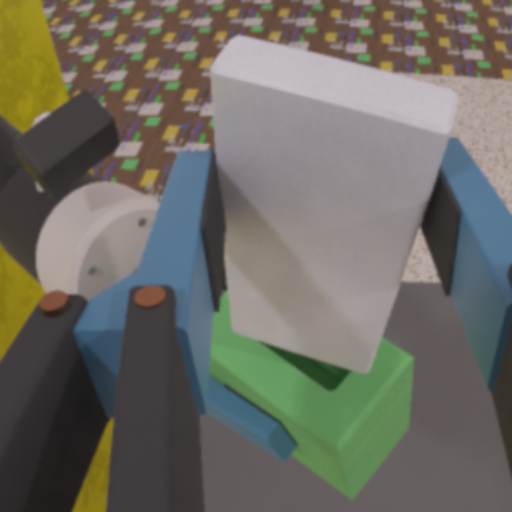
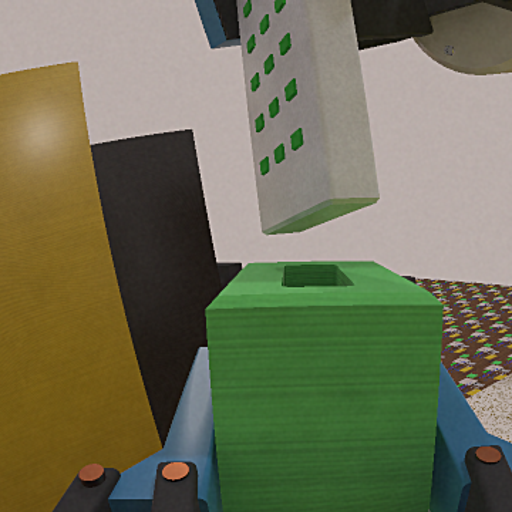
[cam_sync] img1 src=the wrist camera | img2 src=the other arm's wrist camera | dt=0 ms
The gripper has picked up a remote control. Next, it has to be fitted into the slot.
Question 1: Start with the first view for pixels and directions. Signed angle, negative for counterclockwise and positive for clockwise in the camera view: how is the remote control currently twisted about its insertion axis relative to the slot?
-21.5°
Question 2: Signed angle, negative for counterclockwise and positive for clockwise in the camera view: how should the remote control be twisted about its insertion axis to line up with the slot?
21.5°
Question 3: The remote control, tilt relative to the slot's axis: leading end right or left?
Left
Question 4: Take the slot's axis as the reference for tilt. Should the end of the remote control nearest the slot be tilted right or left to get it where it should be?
right
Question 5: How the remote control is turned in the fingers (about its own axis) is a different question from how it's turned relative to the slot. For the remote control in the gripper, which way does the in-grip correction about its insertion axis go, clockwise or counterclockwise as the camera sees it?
counterclockwise
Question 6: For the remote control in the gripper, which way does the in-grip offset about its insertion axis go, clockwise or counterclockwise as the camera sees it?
clockwise
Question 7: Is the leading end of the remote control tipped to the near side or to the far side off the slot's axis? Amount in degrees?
3.0° to the far side
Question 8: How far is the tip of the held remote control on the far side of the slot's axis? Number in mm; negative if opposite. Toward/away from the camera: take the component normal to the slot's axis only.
-6.8
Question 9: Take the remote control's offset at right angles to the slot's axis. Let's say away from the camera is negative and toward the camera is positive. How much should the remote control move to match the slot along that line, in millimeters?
-6.8 mm
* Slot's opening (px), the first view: (291, 340)
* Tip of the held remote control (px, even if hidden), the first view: (304, 337)
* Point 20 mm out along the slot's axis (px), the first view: (281, 311)
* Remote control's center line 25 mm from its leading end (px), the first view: (309, 297)
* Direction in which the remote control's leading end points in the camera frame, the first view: [-0.09, 0.60, 0.79]
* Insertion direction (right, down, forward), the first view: [0.08, 0.60, 0.79]
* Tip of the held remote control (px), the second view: (313, 220)
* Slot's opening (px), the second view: (313, 273)
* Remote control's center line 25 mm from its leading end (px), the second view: (301, 122)
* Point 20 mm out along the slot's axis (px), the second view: (312, 185)
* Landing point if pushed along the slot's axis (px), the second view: (313, 270)
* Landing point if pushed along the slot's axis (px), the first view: (309, 354)
